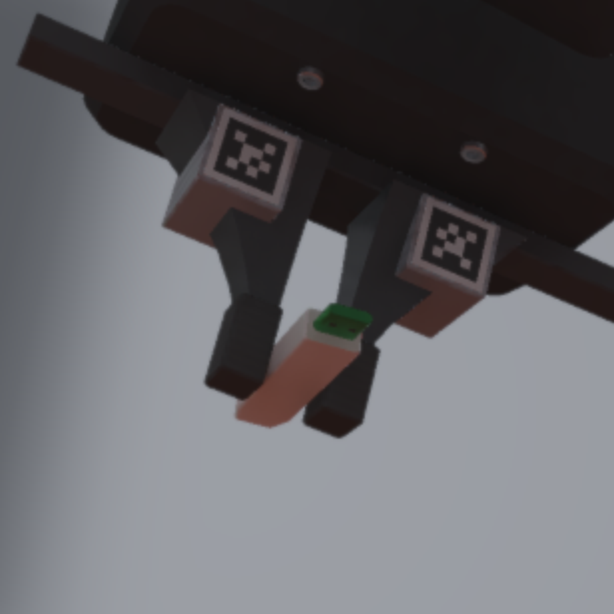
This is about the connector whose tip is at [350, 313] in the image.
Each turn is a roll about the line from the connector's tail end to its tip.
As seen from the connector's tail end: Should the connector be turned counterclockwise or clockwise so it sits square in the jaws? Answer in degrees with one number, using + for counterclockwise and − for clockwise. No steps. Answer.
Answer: 7

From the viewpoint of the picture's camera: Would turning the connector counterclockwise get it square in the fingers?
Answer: No
